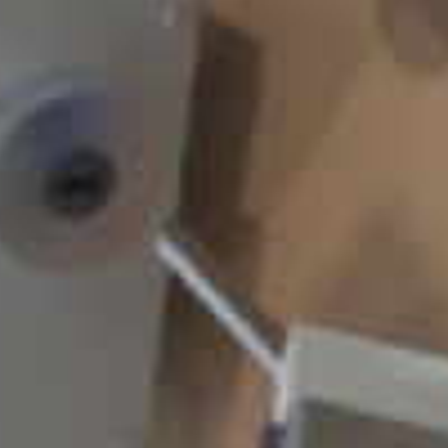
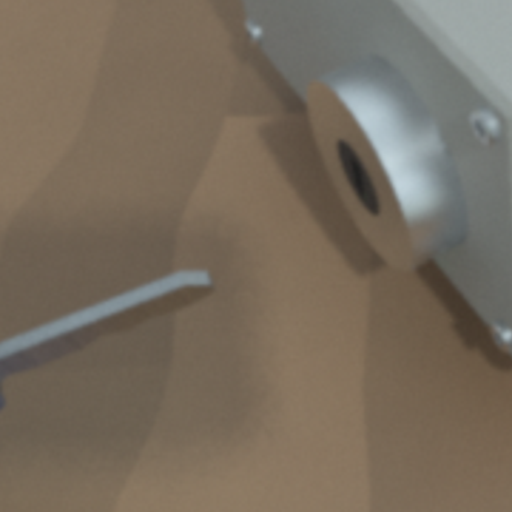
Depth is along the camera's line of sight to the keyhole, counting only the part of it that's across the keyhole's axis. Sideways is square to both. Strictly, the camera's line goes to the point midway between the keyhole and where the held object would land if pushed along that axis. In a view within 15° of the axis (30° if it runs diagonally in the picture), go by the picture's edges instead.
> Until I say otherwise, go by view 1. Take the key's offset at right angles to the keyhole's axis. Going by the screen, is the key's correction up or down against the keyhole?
The correction is down on the screen.

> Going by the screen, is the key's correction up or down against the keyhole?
The correction is down on the screen.

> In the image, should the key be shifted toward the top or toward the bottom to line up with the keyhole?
Toward the bottom

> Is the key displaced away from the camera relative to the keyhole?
No

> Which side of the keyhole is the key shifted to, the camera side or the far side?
The camera side, 3.7 mm.

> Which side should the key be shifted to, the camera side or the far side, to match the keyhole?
The far side, 3.7 mm.

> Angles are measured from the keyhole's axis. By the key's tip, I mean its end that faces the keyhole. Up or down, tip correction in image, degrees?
Down 4°

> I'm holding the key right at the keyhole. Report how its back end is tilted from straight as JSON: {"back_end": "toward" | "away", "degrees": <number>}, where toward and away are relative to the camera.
{"back_end": "away", "degrees": 19}
